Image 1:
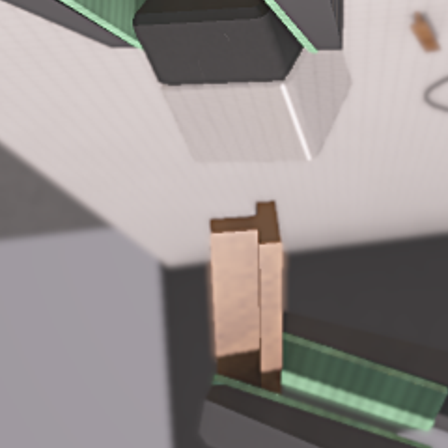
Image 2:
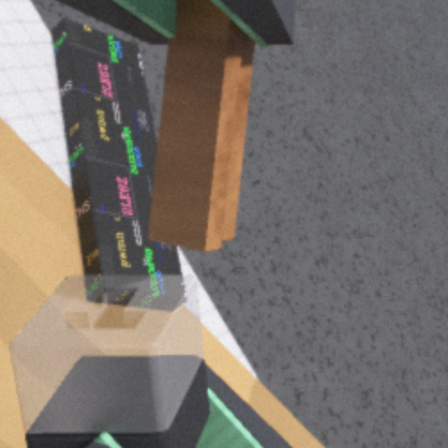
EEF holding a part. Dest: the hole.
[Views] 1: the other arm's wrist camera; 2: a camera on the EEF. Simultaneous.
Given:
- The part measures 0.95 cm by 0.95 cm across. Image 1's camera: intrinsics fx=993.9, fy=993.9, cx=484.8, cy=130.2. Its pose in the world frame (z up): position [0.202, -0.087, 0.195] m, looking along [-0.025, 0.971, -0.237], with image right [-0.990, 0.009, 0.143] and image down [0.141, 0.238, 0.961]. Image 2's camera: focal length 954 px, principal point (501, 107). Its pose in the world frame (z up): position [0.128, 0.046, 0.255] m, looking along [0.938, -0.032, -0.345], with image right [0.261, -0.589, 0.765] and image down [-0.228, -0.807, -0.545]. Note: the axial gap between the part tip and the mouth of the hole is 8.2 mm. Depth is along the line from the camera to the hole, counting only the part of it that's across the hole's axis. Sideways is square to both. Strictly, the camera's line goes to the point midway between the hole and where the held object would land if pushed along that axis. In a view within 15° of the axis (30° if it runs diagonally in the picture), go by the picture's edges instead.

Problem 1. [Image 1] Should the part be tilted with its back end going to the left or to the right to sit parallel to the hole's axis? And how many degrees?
17 degrees right
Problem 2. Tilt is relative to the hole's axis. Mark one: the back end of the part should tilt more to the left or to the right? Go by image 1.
right
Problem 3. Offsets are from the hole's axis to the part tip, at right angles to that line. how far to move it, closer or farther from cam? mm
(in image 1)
farther, 8.5 mm
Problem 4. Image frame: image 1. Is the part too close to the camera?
Yes.
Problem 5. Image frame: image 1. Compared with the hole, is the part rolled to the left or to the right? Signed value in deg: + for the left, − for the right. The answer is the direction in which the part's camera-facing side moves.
-25
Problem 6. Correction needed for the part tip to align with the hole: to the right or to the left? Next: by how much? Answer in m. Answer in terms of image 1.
0.0093 m right
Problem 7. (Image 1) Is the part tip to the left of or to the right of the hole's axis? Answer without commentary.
left
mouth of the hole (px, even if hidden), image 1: (276, 121)
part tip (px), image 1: (244, 222)
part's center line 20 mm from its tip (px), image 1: (247, 324)
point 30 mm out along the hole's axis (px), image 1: (331, 266)
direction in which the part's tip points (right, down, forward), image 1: [0.12, -0.82, -0.55]
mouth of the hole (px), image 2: (108, 307)
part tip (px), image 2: (200, 241)
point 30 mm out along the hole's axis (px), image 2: (78, 94)
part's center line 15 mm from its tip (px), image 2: (212, 131)
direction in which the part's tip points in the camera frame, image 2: [-0.12, 0.99, 0.04]
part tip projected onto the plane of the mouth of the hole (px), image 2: (206, 295)
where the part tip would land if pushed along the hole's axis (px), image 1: (225, 178)
